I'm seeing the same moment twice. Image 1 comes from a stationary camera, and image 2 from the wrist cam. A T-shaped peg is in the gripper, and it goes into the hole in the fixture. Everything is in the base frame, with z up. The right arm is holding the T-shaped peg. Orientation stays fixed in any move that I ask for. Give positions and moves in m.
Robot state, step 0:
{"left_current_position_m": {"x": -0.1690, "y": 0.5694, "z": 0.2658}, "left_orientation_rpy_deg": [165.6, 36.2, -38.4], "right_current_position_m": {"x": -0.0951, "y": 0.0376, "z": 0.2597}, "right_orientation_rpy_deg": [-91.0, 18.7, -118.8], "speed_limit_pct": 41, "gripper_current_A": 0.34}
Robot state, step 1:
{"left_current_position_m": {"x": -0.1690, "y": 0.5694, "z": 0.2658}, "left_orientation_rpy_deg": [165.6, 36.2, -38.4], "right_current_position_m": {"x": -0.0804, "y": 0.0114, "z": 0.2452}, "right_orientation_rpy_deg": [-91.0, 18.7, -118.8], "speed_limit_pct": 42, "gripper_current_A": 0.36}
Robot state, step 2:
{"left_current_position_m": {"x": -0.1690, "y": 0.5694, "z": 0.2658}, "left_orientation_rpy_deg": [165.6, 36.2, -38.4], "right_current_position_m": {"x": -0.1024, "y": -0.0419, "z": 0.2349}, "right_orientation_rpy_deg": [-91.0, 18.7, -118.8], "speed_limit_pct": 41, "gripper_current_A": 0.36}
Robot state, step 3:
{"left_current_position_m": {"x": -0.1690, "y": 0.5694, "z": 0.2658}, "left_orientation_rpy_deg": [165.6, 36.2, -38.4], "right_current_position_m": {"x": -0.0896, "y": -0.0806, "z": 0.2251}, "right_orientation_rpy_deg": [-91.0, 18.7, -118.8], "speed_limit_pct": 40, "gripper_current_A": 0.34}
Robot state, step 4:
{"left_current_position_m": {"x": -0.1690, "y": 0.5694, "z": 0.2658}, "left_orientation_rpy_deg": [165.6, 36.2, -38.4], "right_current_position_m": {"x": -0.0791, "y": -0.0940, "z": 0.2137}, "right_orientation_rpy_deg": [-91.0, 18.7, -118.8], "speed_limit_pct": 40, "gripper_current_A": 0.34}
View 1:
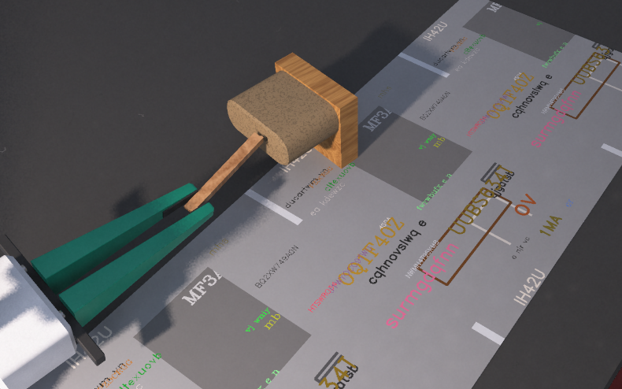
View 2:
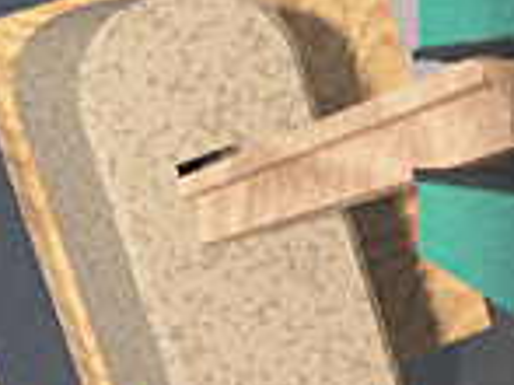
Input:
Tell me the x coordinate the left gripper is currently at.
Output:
-0.1690
